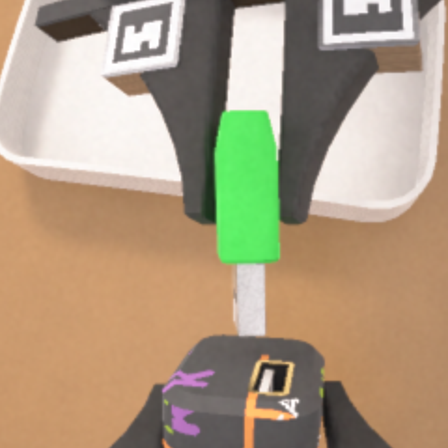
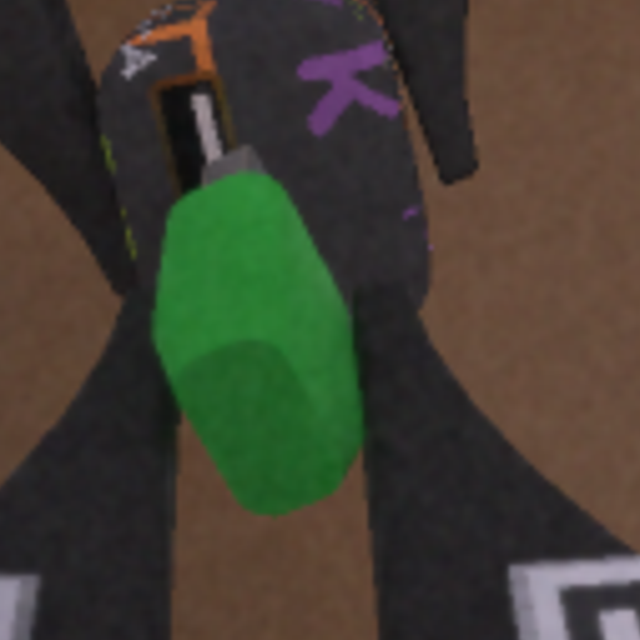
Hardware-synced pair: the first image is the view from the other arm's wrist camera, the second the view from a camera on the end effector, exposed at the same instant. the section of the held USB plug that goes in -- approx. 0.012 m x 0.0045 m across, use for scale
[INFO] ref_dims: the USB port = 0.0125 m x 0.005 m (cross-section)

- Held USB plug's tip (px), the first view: x=248, y=328
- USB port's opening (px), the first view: x=271, y=376
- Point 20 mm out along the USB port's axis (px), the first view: x=276, y=259
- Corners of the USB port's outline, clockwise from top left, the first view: x=261, y=362, x=289, y=364, x=283, y=393, x=251, y=391
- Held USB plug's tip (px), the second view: x=258, y=213
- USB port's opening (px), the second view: x=200, y=151
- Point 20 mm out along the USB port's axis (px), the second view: x=170, y=222
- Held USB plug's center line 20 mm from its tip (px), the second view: x=259, y=318
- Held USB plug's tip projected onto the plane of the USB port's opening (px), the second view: x=264, y=190
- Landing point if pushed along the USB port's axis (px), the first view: x=247, y=364
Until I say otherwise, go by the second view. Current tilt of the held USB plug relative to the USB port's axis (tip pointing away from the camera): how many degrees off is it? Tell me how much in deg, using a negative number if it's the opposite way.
-3
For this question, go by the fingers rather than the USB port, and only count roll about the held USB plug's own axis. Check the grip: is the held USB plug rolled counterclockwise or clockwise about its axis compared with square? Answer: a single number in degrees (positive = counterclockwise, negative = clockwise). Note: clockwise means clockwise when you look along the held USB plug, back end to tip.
+25
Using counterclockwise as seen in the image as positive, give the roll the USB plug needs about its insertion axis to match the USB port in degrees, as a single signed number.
-13
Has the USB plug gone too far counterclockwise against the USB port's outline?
Yes
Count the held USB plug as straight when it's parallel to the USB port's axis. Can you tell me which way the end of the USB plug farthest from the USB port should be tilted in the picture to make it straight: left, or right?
Left
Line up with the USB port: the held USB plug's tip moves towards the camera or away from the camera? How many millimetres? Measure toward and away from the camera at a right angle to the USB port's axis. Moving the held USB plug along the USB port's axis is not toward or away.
1.6 mm towards
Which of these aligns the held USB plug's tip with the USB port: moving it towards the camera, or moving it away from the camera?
Towards
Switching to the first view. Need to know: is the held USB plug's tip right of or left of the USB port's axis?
Left
